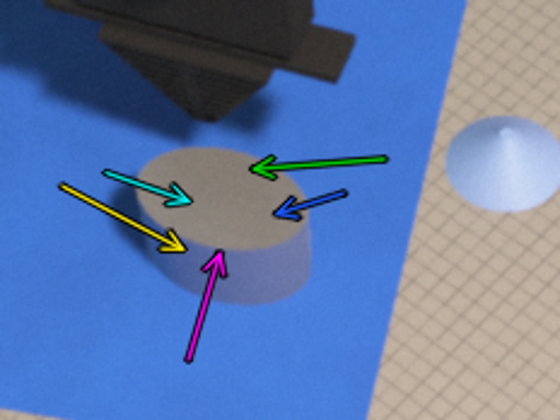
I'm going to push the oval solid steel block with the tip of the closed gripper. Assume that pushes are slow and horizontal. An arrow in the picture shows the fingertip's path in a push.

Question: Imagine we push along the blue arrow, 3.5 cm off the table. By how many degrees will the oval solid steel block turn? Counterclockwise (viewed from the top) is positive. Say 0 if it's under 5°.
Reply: -15
